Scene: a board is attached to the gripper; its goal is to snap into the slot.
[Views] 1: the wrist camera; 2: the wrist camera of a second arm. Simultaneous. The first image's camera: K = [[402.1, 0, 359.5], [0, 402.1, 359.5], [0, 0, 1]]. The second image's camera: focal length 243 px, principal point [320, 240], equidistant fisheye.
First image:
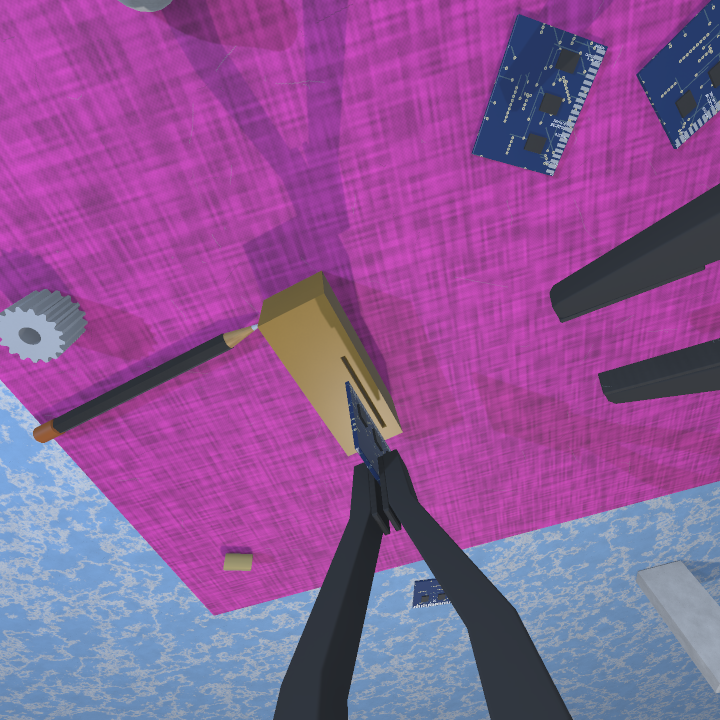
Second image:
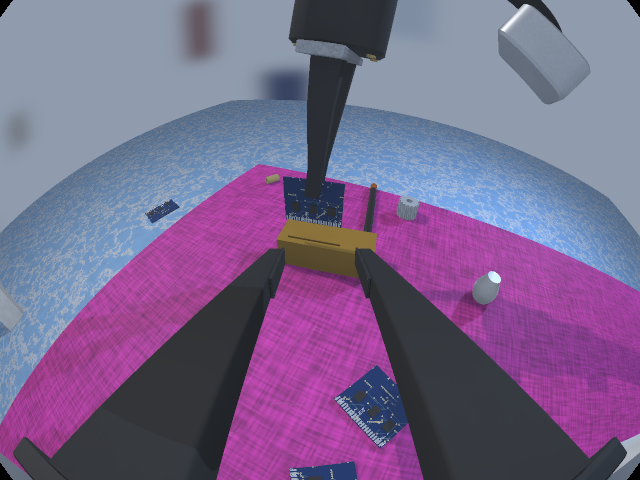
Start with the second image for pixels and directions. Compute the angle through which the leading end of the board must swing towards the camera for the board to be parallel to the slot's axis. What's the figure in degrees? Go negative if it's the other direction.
0

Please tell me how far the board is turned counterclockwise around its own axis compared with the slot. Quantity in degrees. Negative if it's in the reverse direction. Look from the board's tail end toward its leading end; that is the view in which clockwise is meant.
0
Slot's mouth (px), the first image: [365, 394]
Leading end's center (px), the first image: [370, 420]
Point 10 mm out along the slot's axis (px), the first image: [367, 407]
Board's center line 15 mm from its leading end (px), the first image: [375, 444]
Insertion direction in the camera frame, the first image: [-0.11, -0.51, 0.85]
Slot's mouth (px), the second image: [313, 240]
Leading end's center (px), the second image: [313, 222]
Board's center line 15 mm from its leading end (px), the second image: [313, 207]
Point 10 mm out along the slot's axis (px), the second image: [313, 231]
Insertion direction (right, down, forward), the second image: [-0.02, 0.75, 0.66]
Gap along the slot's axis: 18.9 mm
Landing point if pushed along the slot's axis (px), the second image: [313, 240]
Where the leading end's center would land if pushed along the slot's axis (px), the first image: [364, 394]
